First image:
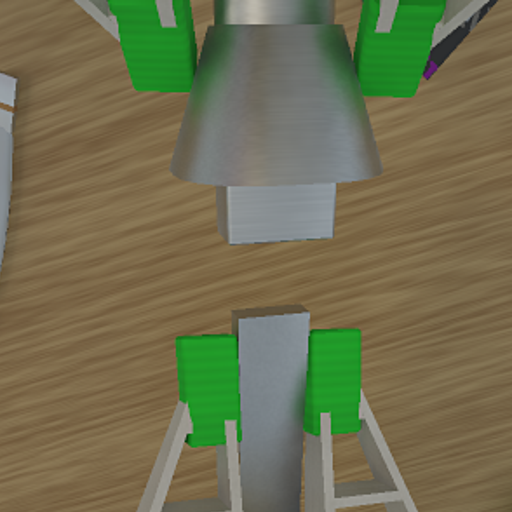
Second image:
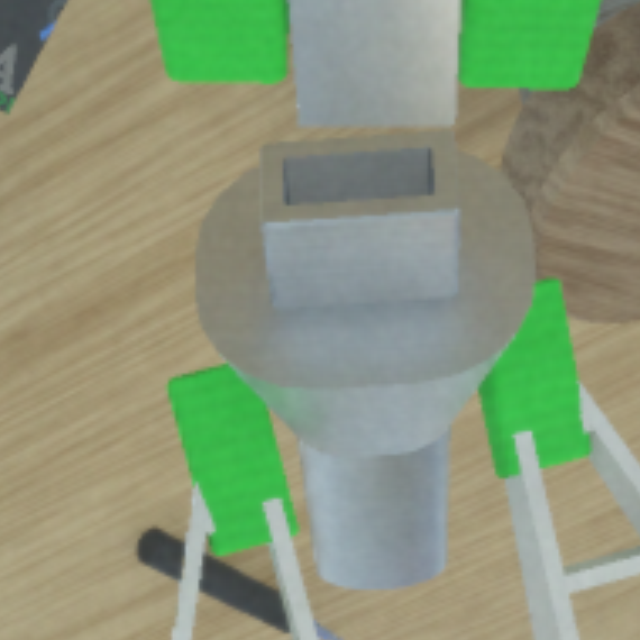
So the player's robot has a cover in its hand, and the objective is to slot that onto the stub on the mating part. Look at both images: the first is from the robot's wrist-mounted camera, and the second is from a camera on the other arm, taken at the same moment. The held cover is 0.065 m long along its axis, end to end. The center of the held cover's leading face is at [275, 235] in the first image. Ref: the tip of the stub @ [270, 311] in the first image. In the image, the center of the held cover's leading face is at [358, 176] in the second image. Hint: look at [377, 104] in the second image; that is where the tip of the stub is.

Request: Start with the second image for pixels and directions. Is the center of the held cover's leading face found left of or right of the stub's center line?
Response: Left
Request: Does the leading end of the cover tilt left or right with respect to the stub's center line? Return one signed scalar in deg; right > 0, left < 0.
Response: -1
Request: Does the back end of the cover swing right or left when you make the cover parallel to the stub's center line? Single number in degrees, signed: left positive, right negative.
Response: 1
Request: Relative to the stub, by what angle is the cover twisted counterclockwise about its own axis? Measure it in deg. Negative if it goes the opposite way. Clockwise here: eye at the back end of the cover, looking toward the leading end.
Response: -4
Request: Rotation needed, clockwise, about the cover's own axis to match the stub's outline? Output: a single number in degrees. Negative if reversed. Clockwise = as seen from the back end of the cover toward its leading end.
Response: -4
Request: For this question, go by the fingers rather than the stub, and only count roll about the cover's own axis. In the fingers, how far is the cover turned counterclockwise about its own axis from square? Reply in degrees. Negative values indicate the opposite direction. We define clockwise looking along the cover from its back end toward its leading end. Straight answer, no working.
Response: 15
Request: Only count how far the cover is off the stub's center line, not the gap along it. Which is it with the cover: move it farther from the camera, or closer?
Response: Move it closer to the camera, 5 mm.
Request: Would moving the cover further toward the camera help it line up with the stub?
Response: Yes
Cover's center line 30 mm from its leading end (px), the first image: [275, 25]
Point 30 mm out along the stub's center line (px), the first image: [273, 118]
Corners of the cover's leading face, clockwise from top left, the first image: [216, 231], [317, 225], [335, 238], [228, 246]
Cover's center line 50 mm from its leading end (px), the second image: [377, 496]
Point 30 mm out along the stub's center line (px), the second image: [382, 355]
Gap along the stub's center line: 12 mm
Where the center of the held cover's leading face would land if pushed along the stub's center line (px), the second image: [354, 63]
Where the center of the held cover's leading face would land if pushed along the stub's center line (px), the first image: [273, 301]
